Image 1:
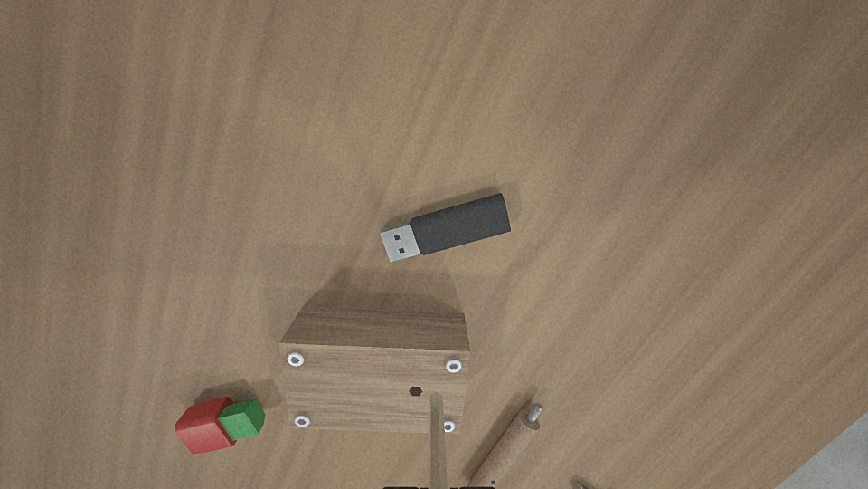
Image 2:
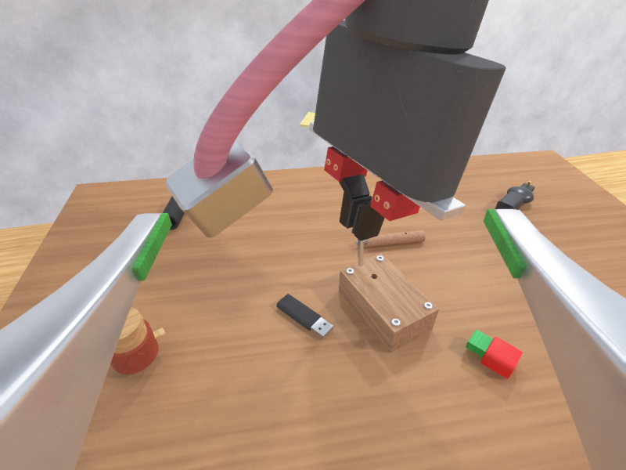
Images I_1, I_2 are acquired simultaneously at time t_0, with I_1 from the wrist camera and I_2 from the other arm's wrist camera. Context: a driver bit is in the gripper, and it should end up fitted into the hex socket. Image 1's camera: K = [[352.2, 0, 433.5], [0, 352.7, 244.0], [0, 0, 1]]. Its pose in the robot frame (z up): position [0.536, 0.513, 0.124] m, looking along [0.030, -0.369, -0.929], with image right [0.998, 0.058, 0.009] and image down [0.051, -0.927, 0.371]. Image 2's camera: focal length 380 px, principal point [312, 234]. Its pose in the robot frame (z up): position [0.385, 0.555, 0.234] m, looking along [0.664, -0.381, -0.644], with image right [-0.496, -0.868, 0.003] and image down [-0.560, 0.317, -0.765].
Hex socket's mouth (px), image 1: [415, 391]
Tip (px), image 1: [436, 397]
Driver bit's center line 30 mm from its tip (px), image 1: [438, 479]
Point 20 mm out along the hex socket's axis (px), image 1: [413, 439]
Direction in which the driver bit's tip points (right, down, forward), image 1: [-0.01, -0.26, 0.97]
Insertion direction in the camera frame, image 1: [-0.01, -0.37, 0.93]
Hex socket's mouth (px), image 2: [374, 276]
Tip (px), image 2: [360, 264]
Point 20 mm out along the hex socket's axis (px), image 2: [377, 257]
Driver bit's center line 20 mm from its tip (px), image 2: [360, 245]
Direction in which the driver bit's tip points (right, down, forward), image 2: [0.09, 0.72, 0.69]
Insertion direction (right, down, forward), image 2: [0.00, 0.77, 0.64]
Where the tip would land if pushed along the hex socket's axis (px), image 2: [359, 274]
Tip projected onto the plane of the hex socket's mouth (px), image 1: [435, 373]

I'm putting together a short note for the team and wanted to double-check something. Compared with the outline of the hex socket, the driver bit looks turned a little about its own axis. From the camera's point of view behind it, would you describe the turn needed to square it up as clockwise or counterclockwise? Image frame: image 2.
Clockwise

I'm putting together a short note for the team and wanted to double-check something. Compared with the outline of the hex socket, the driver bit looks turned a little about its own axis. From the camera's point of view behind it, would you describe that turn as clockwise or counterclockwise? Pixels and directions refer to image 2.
Counterclockwise

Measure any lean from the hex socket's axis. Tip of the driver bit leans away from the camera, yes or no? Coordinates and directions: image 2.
Yes

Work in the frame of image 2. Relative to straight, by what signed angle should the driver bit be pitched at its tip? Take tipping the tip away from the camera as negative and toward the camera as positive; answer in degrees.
+4.7°

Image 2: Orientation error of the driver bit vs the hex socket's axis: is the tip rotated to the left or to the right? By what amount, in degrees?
Right, 4.7°

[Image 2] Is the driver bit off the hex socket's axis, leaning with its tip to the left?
No
